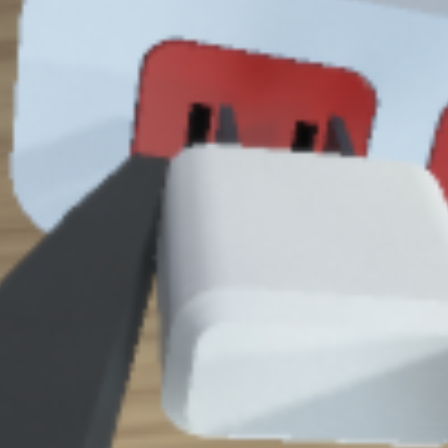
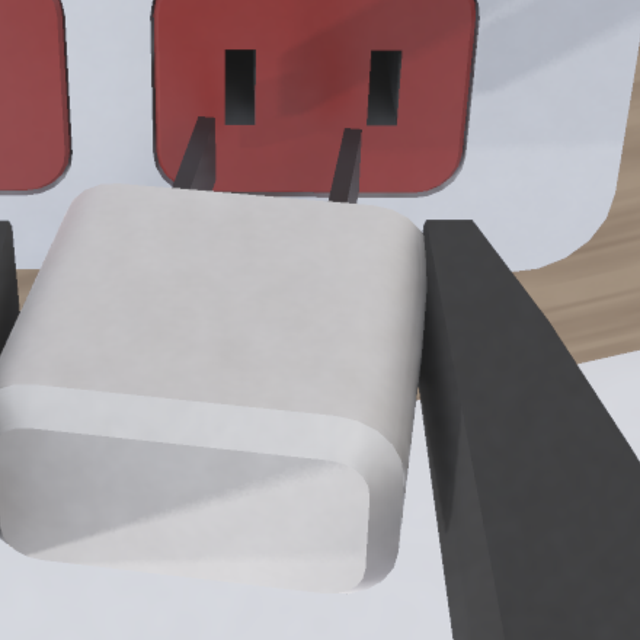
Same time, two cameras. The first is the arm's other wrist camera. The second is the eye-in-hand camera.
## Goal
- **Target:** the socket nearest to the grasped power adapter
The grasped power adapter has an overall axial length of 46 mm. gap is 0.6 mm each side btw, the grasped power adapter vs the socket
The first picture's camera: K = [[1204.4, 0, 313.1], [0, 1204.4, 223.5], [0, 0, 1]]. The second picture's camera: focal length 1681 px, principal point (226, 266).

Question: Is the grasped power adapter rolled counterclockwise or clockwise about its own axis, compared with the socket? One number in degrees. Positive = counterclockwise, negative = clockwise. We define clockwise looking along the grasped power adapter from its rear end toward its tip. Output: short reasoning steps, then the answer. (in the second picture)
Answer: Across its tip, its midline runs from (199, 145) to (360, 158)
Matched to the socket, that would run from (199, 144) to (360, 159)
So it's rolled about 1° counterclockwise
Final answer: +1
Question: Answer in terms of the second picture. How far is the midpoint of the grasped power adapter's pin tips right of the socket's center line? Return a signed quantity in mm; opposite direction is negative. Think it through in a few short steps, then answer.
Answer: Tip at (279, 152), socket at (312, 88)
Gap along the axis ≈ 4.6 mm
Pushed straight in, it lands at (278, 125)
Its miss has a component of 35.9 px left
Scale that way ≈ 11.27 px/mm
Offset = 35.9 / 11.27 = 3.2 mm
Final answer: -3.2
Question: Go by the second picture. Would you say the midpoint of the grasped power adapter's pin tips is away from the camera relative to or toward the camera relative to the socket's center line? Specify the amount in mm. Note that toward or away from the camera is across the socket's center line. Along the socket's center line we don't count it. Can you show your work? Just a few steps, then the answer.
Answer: The second picture: tip at (279, 152), socket at (312, 88)
The first picture: tip at (277, 133), socket at (250, 141)
Let g be the gap along the axis, d the offset away from the second picture's camera, and s the offset to the right in the second picture
s ≈ -3.2 mm
In the second picture it looks 5.3 mm out along the axis: 0.48 g + 0.88 d + 0.02 s = 5.3
In the first picture it looks -1.4 mm out along the axis: 0.44 g - 0.9 d + 0.07 s = -1.4
Solving: g = 4.6 mm, d = 3.6 mm
Final answer: away, 3.6 mm
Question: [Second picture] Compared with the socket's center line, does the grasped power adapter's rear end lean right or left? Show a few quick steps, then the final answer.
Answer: Tip at (279, 152)
30 mm back along its center line: (221, 359)
If it were straight, that would be at (289, 364)
The difference has a component of 66.9 px left
At about 13.77 px/mm, that's 66.9 / 13.77 = 4.9 mm
Its rear end leans asin(4.9 / 30) = 9° that way, so its tip points right
Final answer: left
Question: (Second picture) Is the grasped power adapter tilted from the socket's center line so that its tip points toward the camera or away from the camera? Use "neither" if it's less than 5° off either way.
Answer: neither
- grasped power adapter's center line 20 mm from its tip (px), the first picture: (298, 222)
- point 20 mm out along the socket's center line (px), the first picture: (236, 222)
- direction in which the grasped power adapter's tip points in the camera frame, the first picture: [-0.13, -0.51, 0.85]
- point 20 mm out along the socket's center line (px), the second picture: (322, 210)
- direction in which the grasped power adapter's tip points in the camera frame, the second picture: [0.17, -0.56, 0.81]
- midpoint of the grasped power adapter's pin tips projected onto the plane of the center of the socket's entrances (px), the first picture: (279, 116)
